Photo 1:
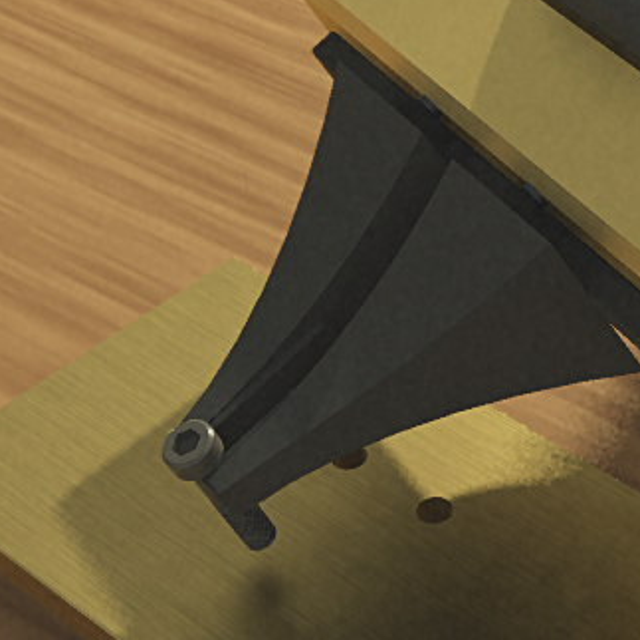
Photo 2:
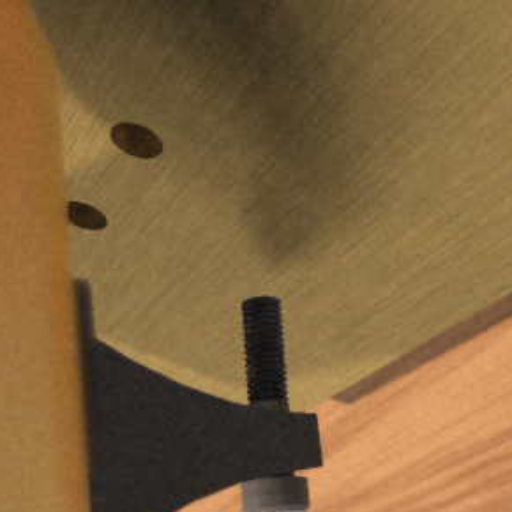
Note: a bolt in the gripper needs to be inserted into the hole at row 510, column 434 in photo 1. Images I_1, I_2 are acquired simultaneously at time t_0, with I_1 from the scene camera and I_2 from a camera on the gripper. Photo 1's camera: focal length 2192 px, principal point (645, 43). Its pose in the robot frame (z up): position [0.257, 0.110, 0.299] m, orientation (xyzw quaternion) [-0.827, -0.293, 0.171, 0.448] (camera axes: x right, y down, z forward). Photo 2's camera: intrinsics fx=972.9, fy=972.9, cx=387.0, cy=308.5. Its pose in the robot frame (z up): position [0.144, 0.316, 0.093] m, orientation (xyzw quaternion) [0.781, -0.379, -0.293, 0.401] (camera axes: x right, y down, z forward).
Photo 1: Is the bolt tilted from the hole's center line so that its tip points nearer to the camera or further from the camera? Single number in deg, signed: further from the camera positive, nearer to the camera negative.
10.1
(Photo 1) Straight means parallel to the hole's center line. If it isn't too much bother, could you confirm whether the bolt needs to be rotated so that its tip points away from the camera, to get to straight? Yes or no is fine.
No
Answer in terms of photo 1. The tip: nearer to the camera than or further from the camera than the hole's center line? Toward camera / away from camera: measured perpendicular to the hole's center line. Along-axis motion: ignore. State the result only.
nearer
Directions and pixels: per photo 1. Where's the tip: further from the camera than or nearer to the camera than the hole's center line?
nearer
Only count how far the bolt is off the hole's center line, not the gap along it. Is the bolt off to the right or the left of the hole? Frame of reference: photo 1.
It's off to the left.
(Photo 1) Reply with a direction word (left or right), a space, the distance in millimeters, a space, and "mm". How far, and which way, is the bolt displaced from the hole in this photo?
left 30.5 mm
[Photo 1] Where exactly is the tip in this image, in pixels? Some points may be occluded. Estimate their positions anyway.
(261, 536)
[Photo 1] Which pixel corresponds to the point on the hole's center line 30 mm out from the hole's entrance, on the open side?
(421, 382)
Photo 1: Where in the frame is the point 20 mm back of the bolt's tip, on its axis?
(212, 476)
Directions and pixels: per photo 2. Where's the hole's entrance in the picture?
(136, 141)
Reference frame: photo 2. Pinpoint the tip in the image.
(261, 301)
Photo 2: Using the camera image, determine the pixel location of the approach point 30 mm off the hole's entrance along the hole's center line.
(58, 349)
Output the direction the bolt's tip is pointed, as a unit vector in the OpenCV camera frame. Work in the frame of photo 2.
[-0.11, -0.95, 0.29]
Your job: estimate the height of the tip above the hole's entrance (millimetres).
4.8
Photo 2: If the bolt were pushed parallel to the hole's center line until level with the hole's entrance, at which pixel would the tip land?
(268, 274)
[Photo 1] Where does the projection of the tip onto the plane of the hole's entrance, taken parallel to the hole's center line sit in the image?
(264, 556)
